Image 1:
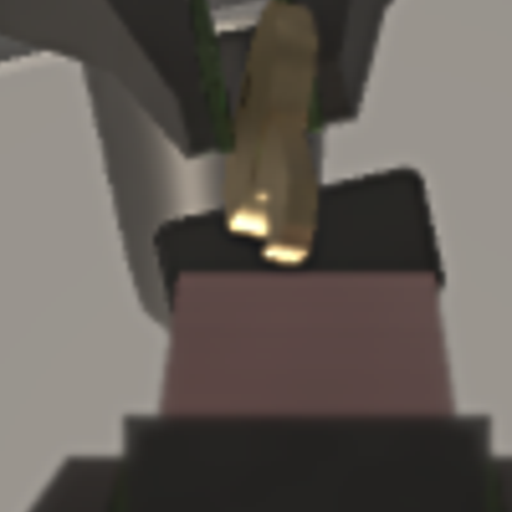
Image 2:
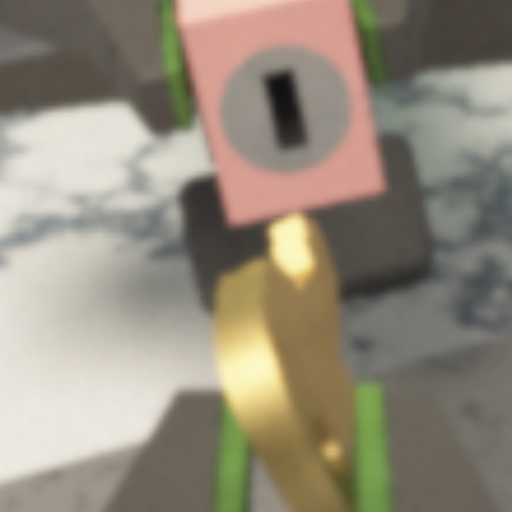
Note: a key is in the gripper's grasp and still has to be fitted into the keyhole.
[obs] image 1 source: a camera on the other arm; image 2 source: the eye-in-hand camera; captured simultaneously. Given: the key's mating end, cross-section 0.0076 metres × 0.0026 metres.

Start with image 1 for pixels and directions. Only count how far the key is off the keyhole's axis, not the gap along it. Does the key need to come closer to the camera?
No.

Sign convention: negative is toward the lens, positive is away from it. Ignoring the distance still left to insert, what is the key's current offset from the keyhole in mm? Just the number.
-2

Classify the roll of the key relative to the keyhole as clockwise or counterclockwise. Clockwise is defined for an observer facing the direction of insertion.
counterclockwise

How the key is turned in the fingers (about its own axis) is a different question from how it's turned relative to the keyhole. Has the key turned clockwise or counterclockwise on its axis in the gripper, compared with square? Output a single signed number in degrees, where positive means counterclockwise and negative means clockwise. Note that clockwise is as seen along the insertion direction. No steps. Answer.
27
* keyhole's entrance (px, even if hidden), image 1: (307, 419)
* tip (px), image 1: (295, 239)
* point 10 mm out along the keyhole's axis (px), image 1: (307, 352)
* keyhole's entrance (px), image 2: (286, 110)
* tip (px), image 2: (304, 234)
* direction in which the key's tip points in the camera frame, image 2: [-0.01, -0.55, 0.83]
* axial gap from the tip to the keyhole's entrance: 26 mm
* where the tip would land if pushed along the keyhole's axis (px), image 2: (280, 130)
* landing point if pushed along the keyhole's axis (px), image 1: (292, 394)
